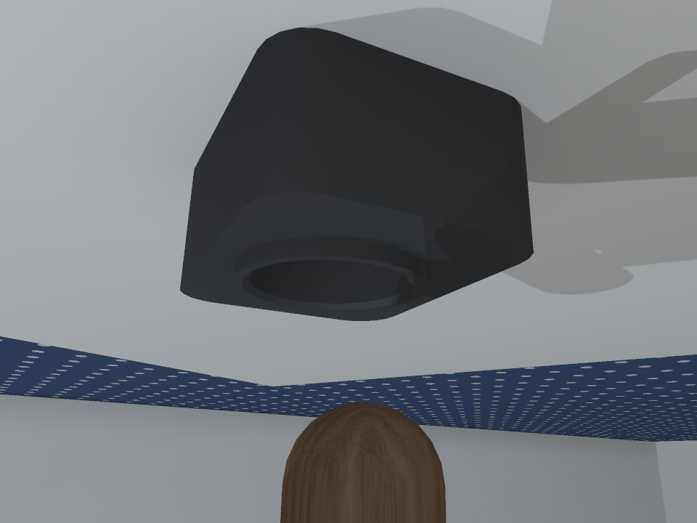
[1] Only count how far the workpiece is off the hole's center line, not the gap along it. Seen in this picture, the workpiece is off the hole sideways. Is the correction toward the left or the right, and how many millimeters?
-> Toward the left, 7.7 mm
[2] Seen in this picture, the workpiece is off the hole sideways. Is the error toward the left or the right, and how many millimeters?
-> Toward the right, 7.7 mm
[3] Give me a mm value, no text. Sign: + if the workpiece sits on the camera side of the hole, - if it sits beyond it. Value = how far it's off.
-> -9.0
